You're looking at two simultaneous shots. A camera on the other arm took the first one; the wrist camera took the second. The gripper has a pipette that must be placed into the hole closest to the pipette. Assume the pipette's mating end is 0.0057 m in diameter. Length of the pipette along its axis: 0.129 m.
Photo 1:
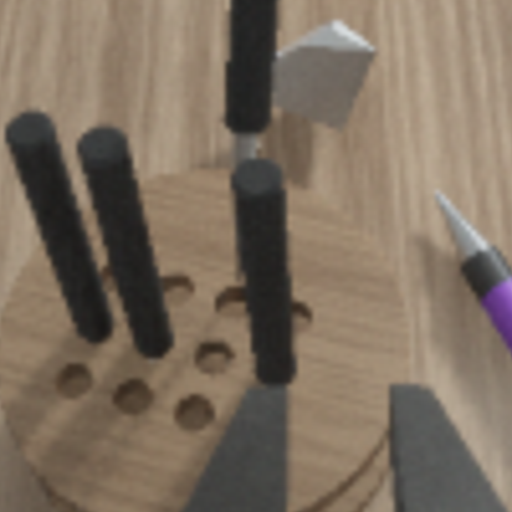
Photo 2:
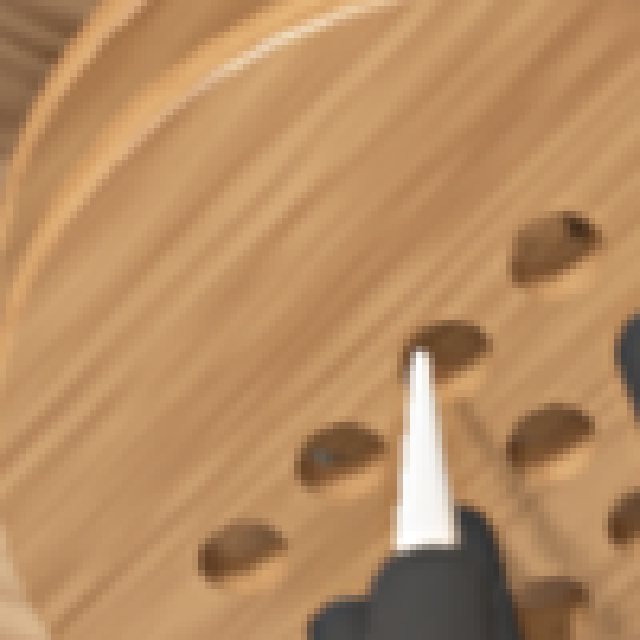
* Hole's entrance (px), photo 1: [233, 303]
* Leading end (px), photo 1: [237, 281]
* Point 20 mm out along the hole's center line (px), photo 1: [227, 259]
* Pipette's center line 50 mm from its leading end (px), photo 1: [246, 125]
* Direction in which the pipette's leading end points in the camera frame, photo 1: [-0.08, 0.68, 0.73]
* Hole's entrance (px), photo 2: [446, 362]
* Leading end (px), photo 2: [421, 358]
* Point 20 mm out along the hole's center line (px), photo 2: [476, 475]
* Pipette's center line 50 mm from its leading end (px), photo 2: [429, 590]
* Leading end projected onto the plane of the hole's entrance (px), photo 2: [416, 339]
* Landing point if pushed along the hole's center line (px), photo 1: [238, 289]
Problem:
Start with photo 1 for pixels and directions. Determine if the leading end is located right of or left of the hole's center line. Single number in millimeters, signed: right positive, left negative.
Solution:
1.6
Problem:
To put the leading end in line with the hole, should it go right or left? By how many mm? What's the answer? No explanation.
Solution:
Left, 1.6 mm
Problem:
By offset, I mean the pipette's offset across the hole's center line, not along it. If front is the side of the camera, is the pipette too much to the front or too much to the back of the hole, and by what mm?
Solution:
Too much to the back, 3.8 mm.
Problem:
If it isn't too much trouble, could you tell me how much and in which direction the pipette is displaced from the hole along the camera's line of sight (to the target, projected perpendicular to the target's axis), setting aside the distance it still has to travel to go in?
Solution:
3.8 mm away from the camera
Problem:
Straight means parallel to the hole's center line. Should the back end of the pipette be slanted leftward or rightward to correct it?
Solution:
It should be slanted leftward.
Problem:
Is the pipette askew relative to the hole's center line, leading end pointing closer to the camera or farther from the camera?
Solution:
Closer
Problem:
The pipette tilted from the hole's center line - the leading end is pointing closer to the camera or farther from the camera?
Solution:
Closer
